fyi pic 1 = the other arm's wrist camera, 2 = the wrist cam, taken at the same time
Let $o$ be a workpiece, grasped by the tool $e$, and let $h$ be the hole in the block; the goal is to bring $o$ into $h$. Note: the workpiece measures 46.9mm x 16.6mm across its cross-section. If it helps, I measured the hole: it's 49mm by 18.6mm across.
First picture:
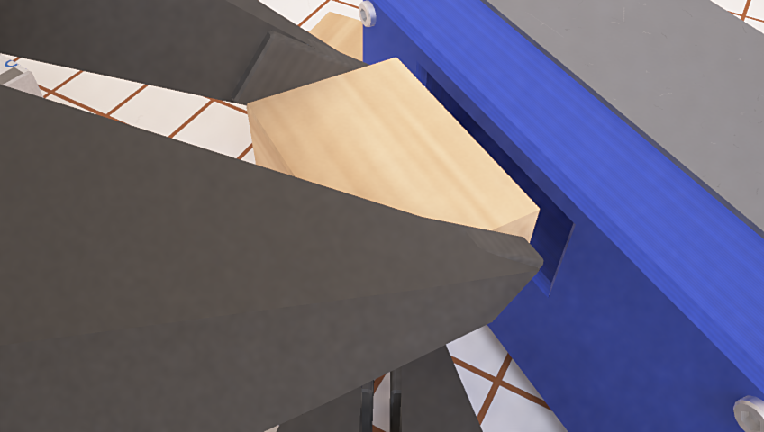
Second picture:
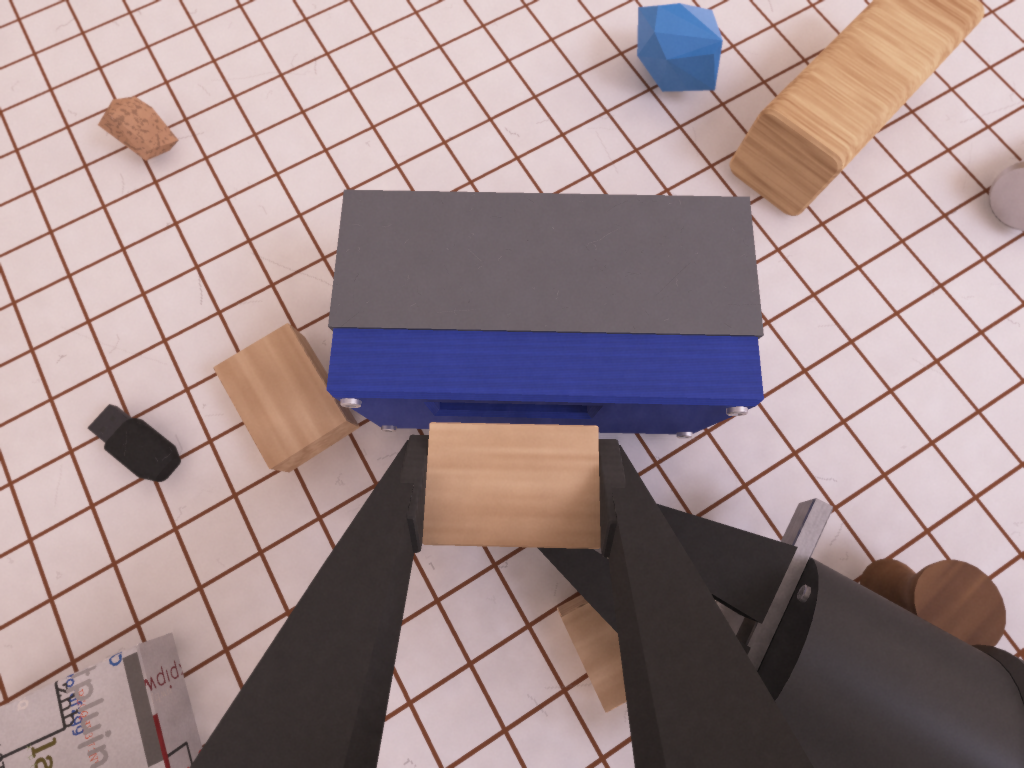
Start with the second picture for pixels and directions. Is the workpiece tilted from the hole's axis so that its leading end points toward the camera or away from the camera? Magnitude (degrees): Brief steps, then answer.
If it were straight, the workpiece would be seen about 81° from end-on
It's seen about 81° from end-on
Its back end leans 81 - 81 = 0°
Final answer: 0°
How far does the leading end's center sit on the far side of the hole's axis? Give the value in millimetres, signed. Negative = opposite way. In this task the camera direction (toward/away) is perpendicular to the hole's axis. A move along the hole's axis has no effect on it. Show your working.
The second picture: leading end at [513, 428], hole at [513, 411]
The first picture: leading end at [457, 157], hole at [479, 173]
Let g be the gap along the axis, d the offset away from the second picture's camera, and s the offset to the right in the second picture
s ≈ 0.4 mm
In the second picture it looks 5.1 mm out along the axis: 0.98 g + 0.19 d = 5.1
In the first picture it looks -4.6 mm across the axis (down is positive): 0.6 d + 0.8 s = -4.6
Solving: g = 6.8 mm, d = -8.2 mm
Final answer: -8.2
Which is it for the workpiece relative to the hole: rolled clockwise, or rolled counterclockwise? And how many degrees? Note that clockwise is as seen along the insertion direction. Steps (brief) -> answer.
Across its leading end, its midline runs from [435, 426] to [592, 429]
Matched to the hole, that would run from [435, 426] to [592, 429]
So it's rolled about 0°
Final answer: 0°
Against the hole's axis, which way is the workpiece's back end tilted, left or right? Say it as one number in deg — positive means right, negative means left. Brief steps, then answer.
Leading end at [513, 428]
30 mm back along its center line: [511, 534]
If it were straight, that would be at [511, 534]
The difference has a component of 0.1 px right
At about 3.57 px/mm, that's 0.1 / 3.57 = 0.0 mm
Its back end leans asin(0.0 / 30) = 0° that way
Final answer: 0
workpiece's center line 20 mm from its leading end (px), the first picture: [365, 192]
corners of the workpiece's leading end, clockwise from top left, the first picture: [398, 59], [539, 208], [522, 266], [395, 119]
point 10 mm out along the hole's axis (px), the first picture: [438, 190]
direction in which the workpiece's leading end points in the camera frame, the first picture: [0.87, -0.35, 0.34]
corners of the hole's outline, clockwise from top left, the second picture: [430, 403], [596, 406], [587, 418], [439, 414]
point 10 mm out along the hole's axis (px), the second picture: [512, 442]
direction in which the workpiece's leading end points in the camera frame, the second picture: [0.02, -0.97, 0.25]
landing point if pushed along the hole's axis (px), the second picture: [514, 405]
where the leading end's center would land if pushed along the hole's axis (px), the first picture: [485, 146]
